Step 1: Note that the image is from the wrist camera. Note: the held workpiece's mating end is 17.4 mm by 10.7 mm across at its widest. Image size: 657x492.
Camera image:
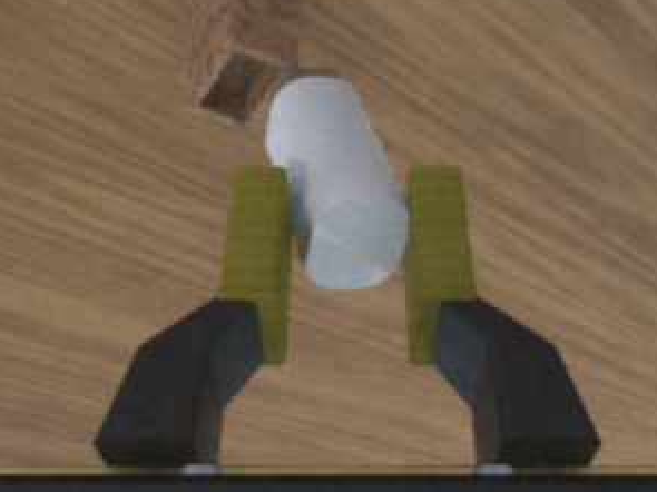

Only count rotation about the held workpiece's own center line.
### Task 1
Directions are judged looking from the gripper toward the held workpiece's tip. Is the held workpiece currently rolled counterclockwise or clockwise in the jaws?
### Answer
Clockwise
